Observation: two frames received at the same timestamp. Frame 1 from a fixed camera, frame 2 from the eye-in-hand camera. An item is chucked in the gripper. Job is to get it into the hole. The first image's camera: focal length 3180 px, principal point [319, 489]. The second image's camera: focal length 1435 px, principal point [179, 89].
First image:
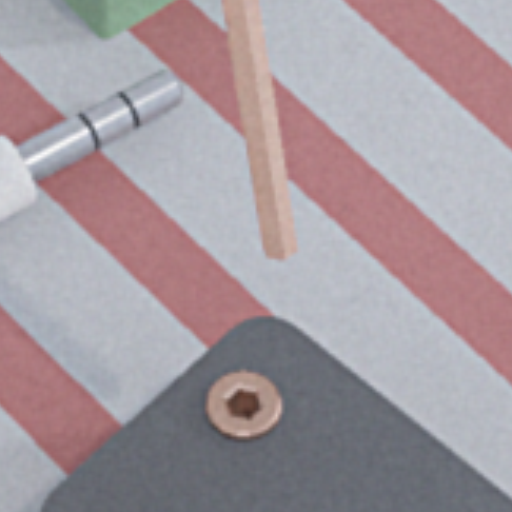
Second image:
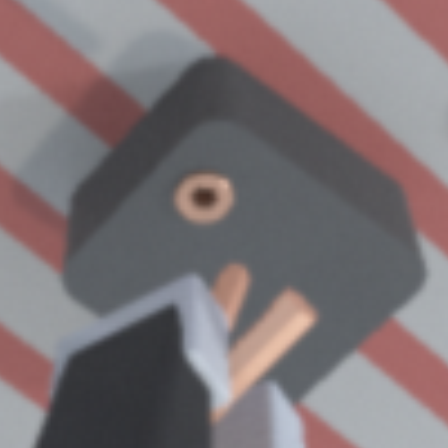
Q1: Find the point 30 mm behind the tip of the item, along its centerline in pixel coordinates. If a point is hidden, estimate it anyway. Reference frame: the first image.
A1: [251, 68]

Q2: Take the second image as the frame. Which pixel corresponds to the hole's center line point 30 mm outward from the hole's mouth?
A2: [208, 295]

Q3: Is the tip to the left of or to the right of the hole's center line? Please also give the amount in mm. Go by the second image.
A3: Right, 5 mm

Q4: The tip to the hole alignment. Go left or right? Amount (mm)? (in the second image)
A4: Left, 5 mm

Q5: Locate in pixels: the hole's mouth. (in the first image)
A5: [243, 401]

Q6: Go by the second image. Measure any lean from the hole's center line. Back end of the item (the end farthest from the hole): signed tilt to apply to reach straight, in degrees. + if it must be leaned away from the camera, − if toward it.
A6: 19°

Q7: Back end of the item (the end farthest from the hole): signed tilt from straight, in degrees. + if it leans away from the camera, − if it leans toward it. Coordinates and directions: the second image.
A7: -19°

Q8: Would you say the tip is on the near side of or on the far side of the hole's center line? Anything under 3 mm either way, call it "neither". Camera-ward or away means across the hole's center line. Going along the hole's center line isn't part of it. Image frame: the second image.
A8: Near side

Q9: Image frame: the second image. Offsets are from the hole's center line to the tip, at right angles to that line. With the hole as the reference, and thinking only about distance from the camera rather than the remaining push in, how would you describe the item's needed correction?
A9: Further from the camera

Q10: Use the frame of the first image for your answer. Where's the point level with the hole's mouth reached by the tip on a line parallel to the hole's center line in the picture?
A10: [275, 372]

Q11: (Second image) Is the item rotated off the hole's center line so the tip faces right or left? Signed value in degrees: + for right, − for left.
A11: 8

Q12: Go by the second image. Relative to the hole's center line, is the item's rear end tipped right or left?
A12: Left

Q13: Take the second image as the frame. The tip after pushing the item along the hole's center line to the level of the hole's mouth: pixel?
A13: [227, 176]

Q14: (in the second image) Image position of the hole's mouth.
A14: [204, 199]

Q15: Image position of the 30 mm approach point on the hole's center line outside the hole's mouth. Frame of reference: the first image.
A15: [246, 289]

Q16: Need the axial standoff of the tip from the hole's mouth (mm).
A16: 32 mm

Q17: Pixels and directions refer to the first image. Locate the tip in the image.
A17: [280, 251]

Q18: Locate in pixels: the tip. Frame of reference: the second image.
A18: [234, 276]

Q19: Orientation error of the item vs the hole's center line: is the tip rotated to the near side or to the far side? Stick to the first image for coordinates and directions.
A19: Near side

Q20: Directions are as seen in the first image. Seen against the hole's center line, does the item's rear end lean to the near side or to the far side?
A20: Far side
